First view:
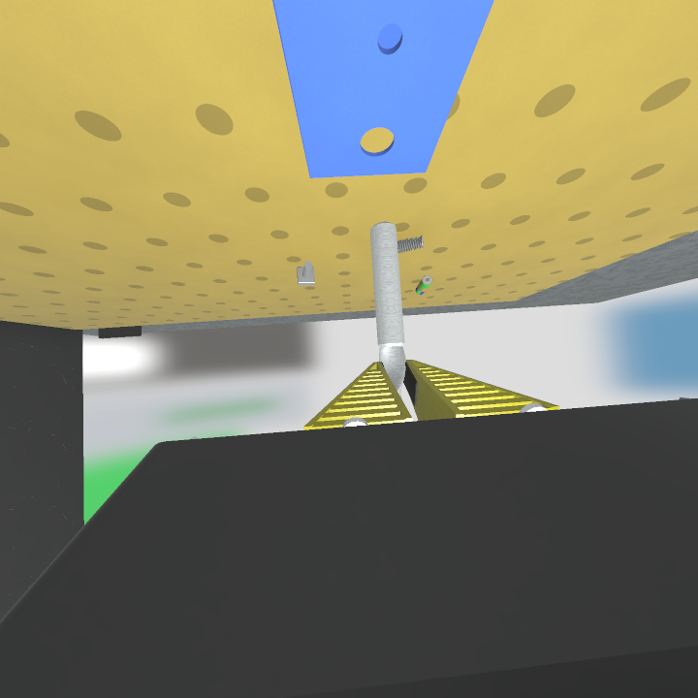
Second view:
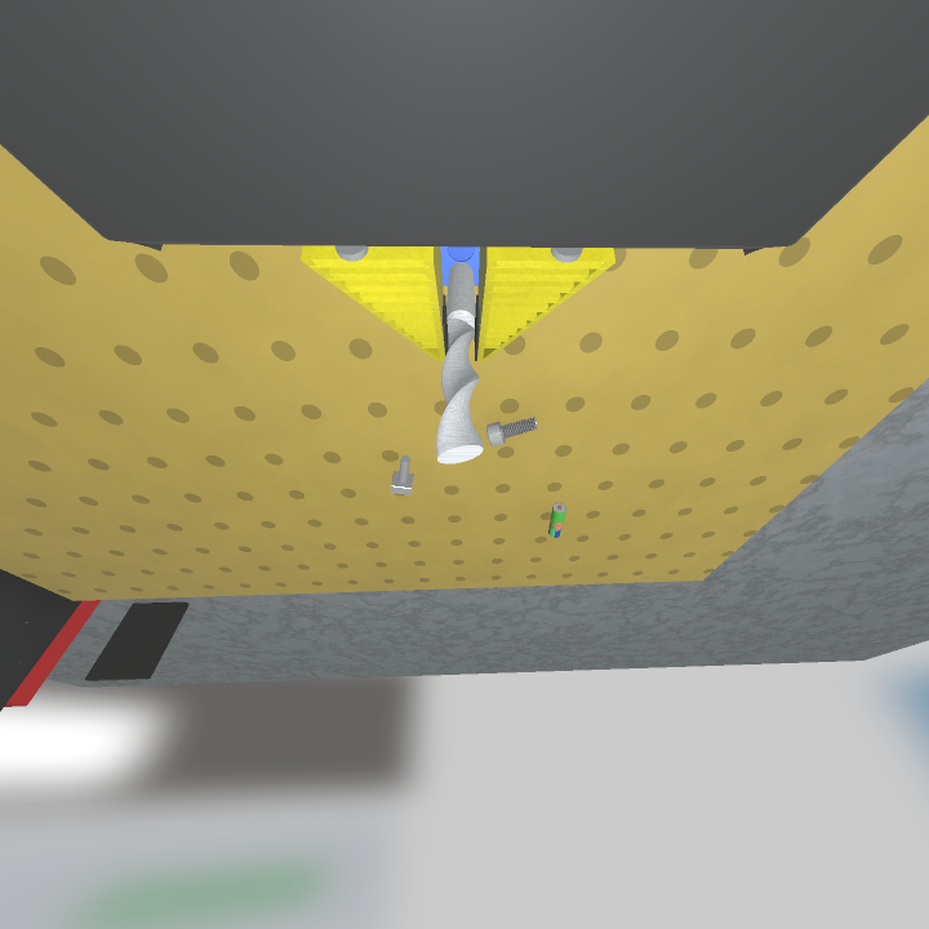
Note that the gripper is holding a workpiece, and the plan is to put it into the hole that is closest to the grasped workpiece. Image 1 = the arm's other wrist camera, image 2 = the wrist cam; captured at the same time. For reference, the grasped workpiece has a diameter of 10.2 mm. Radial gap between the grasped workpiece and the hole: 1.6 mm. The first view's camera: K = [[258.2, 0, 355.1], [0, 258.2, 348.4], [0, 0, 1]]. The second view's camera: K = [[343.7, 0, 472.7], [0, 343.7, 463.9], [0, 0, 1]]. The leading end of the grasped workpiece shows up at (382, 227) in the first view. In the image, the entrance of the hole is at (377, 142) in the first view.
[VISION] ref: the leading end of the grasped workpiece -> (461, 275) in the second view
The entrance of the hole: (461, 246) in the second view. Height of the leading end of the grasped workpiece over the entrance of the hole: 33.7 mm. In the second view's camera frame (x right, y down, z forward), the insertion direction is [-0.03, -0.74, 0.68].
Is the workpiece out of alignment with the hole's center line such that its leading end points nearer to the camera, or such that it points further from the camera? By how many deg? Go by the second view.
0.3° further
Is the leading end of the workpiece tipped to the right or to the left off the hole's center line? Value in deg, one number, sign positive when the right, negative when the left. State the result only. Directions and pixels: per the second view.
0.3
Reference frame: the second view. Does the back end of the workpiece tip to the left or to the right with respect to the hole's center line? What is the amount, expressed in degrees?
0.3° left
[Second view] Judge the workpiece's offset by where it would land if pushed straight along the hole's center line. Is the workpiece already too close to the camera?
No
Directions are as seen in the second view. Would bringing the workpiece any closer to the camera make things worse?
No
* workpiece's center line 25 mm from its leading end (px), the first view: (387, 289)
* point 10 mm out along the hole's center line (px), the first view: (378, 167)
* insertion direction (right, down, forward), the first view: [-0.07, -1.00, 0.06]
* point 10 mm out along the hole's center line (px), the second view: (461, 253)
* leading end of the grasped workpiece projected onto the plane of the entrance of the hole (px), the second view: (460, 249)
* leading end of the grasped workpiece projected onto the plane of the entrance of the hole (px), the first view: (376, 145)
